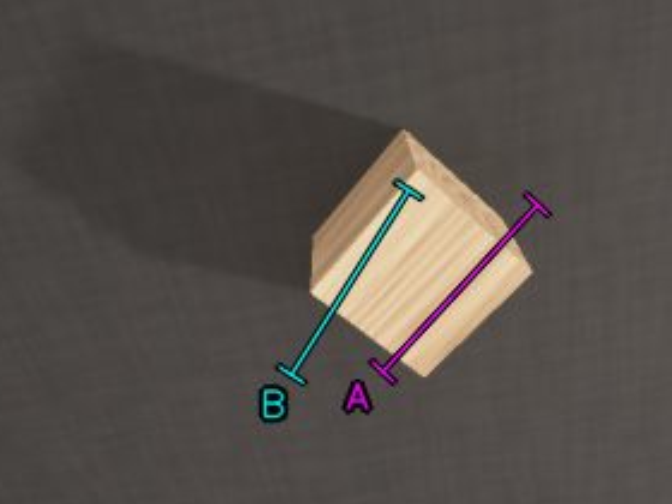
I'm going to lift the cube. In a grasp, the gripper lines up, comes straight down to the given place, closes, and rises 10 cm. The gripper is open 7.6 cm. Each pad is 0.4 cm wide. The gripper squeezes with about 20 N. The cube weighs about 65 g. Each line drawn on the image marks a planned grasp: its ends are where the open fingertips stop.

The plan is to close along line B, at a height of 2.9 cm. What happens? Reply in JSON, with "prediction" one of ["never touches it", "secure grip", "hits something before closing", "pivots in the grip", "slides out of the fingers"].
{"prediction": "hits something before closing"}
